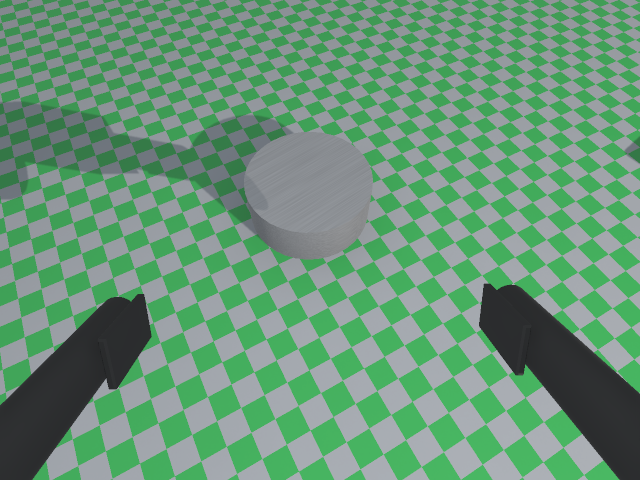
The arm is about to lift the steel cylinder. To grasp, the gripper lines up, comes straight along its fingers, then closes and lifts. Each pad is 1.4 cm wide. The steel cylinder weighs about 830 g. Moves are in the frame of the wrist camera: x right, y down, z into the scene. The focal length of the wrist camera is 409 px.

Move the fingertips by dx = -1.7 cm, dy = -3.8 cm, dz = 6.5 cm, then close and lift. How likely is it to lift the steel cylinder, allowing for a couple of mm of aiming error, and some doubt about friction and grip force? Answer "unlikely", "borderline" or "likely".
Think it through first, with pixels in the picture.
Open fingertips: [171, 204] and [387, 198]
Their height above the table: 4.9 cm
Way in: clear.
Between the pads: nothing. They close 2.4 cm short of it.
Answer: unlikely

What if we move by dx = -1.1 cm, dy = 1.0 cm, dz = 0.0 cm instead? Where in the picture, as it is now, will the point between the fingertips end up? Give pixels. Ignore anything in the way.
[277, 345]

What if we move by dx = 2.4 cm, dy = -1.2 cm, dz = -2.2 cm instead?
[414, 275]

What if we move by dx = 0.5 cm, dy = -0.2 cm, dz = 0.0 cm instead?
[331, 301]

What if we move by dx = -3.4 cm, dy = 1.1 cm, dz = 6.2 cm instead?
[242, 311]

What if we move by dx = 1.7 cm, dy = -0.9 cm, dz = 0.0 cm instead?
[373, 280]

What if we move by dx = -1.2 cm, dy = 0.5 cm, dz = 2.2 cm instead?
[280, 312]

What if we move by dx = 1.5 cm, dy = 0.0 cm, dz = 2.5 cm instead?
[358, 298]

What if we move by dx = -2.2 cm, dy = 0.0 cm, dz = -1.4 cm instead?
[233, 318]
